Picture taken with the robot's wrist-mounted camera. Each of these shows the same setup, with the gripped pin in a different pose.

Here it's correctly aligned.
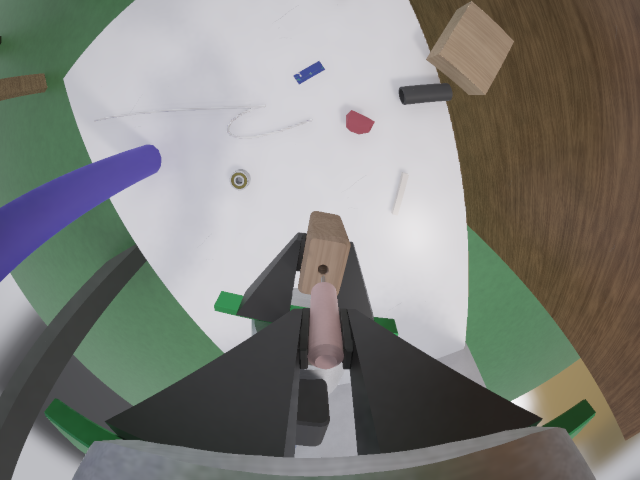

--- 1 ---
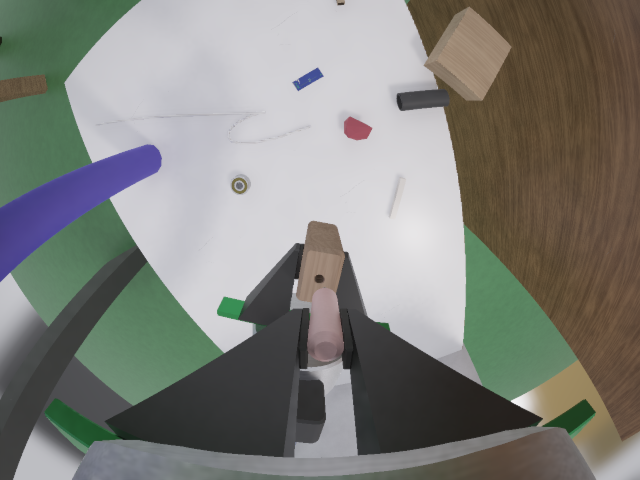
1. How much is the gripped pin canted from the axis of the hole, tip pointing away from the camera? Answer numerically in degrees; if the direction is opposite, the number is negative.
11
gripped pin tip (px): [324, 287]
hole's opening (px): [319, 279]
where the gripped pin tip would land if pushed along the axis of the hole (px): [324, 275]

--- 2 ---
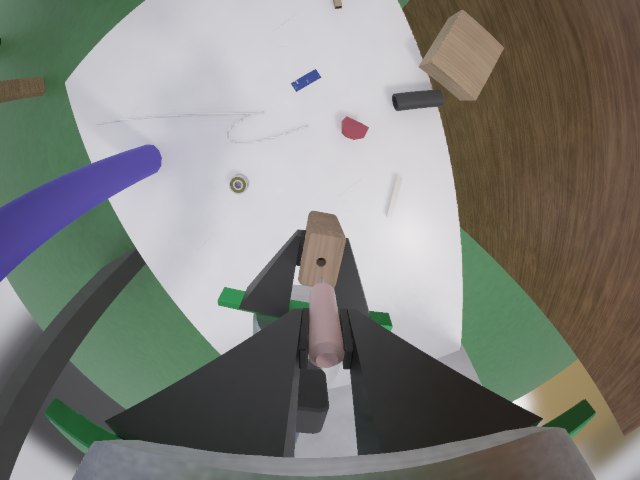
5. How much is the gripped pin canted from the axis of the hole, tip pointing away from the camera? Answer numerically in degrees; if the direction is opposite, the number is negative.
0
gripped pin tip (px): [321, 277]
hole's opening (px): [321, 262]
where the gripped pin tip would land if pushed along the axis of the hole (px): [320, 263]

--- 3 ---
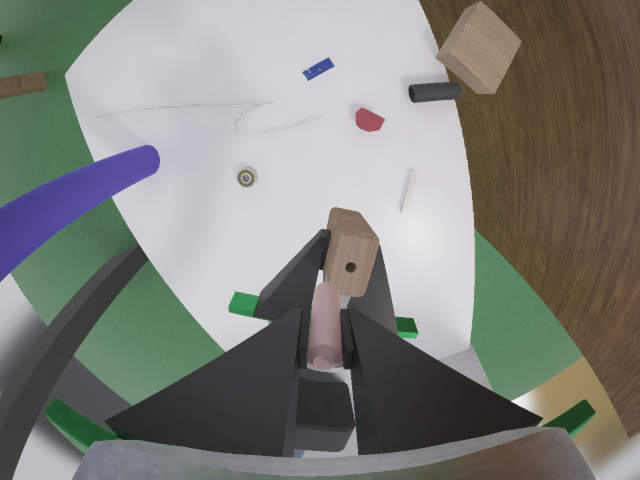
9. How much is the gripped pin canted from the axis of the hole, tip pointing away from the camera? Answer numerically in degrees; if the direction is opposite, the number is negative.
0
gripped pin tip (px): [327, 274]
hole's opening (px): [351, 267]
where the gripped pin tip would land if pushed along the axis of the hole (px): [327, 274]

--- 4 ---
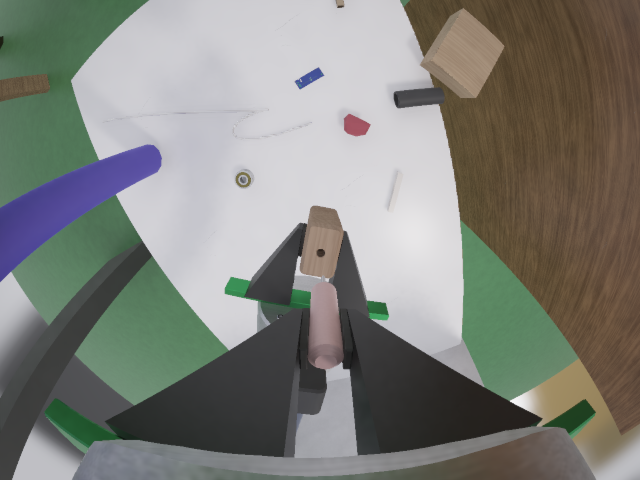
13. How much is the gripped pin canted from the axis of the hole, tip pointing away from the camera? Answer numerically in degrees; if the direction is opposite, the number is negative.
0
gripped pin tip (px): [323, 275]
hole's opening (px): [320, 253]
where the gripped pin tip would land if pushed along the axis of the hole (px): [322, 252]

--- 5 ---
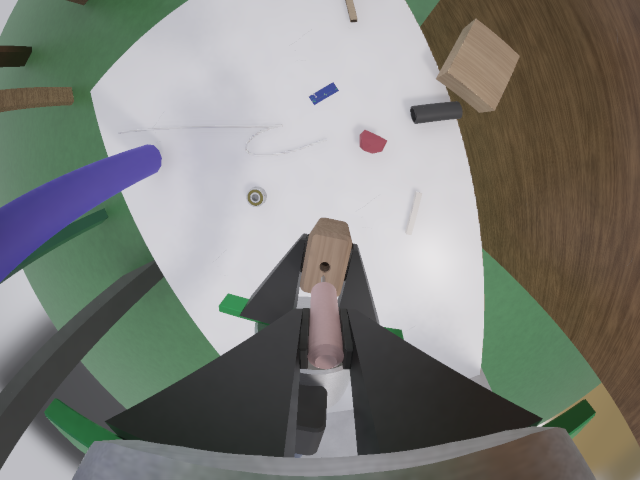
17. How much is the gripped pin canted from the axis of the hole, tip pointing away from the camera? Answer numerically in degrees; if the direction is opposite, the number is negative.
-6
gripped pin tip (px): [323, 275]
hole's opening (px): [324, 267]
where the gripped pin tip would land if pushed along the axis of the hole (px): [324, 270]
